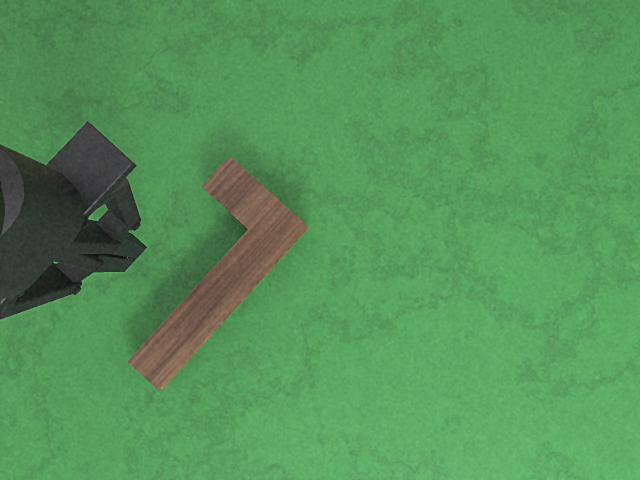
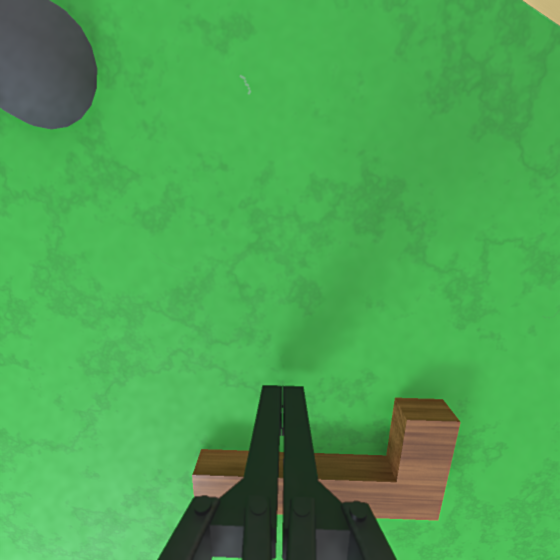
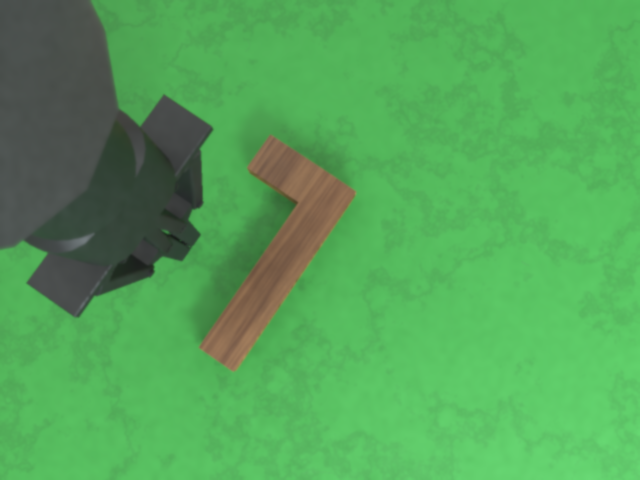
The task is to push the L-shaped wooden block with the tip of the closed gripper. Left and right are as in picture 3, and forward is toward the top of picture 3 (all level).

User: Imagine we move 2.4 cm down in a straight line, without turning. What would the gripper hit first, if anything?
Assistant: The table
